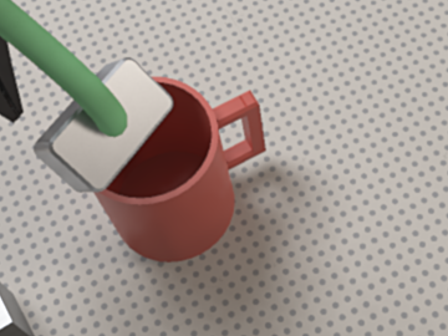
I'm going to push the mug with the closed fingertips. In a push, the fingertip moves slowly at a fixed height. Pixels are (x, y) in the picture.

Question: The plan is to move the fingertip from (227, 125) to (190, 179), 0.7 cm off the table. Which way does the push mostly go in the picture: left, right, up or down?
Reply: down

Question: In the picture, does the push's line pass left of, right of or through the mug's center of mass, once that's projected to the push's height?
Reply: Through it

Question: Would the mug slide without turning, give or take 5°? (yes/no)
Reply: yes
